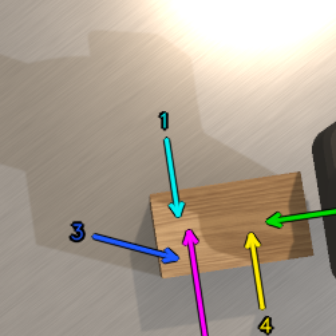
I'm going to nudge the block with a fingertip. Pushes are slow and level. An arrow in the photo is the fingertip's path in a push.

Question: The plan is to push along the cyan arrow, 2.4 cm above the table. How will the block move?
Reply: It slides, and turns counterclockwise by about 30° (seen from above).
